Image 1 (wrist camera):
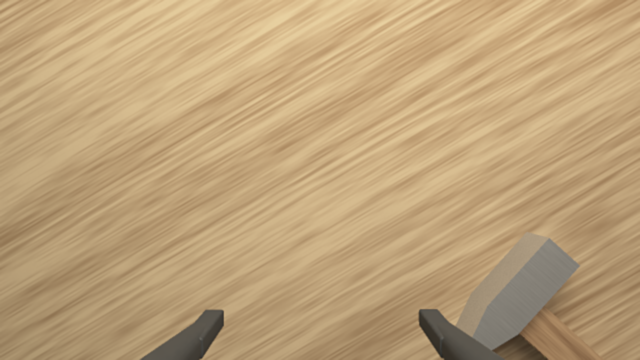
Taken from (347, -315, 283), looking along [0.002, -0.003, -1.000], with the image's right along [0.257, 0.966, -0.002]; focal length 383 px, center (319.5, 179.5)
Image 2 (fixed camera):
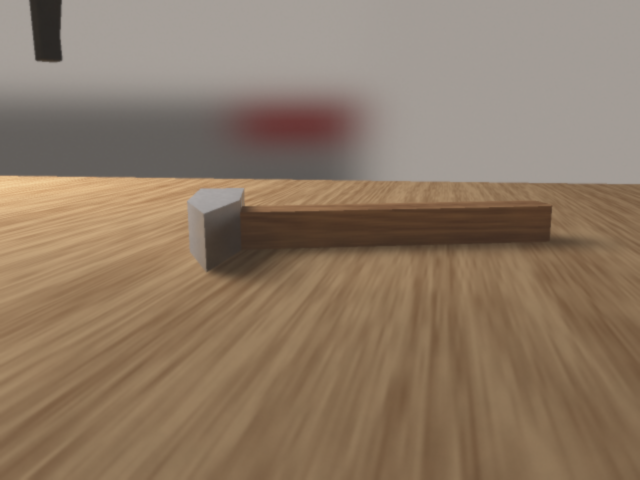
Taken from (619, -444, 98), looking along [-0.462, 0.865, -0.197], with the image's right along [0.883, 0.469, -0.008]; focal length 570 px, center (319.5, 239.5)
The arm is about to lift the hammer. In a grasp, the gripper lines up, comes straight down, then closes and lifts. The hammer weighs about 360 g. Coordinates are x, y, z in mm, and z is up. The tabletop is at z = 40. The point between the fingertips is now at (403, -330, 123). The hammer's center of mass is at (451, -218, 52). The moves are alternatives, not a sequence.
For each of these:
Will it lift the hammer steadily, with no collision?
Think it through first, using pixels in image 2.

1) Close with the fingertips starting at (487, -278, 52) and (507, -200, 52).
Open fingertips: (217, 250) and (354, 222)
Their height above the table: 12 mm
Way in: a finger hits the hammer at (369, 210).
Answer: No.

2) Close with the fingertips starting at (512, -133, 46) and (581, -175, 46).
Open fingertips: (410, 215) and (524, 238)
Their height above the table: 6 mm
Way in: clear.
The fingers overlap it by 12 mm from their tips.
Width at the pads: 25 mm
Once gripped, the pads press on it about 20° from head-on.
Weight: about 360 g
Center of mass: (235, 220), 117 mm horizontally from the middle of where it's gripped
That's more twist than the pads can resist.
Answer: No.

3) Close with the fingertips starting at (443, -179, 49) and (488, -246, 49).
Open fingertips: (265, 213) and (267, 242)
Their height above the table: 9 mm
Way in: clear.
The fingers overlap it by 9 mm from their tips.
Width at the pads: 21 mm
Once gripped, the pads press on it head-on.
Weight: about 360 g
Center of mass: (235, 220), 16 mm horizontally from the middle of where it's gripped
The pads can hold that.
Answer: Yes.
